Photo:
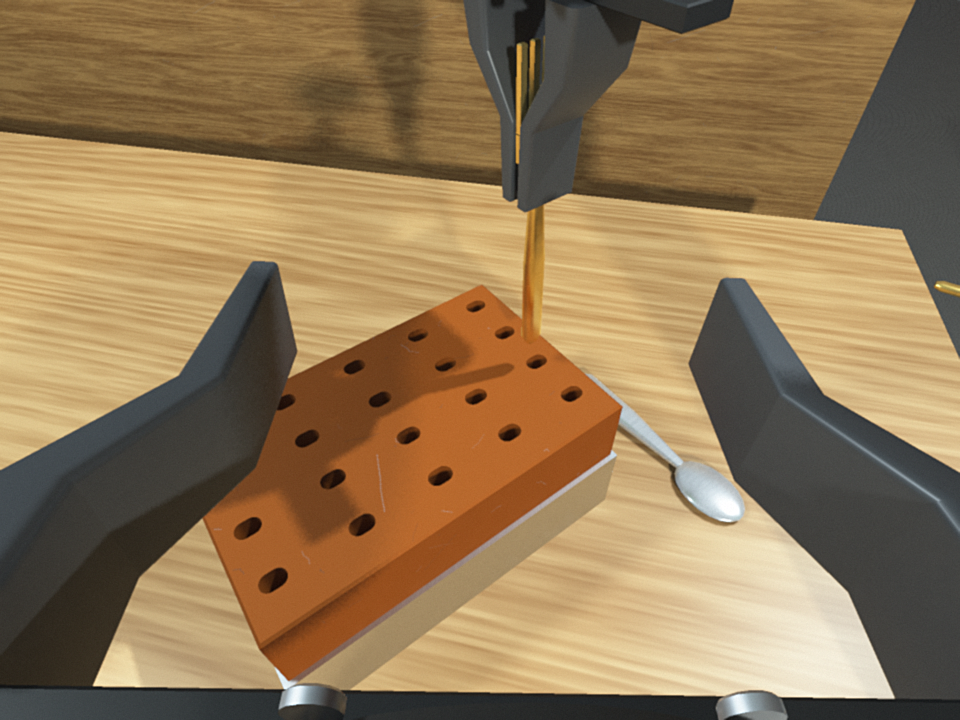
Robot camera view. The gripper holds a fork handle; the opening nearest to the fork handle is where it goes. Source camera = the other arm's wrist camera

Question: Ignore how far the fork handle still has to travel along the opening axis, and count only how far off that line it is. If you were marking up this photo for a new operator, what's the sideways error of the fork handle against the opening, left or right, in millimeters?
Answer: Left, 3.2 mm

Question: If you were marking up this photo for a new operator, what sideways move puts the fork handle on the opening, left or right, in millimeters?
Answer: Right, 3.2 mm

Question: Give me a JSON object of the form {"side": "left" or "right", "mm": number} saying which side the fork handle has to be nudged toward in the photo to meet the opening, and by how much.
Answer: {"side": "right", "mm": 3.2}
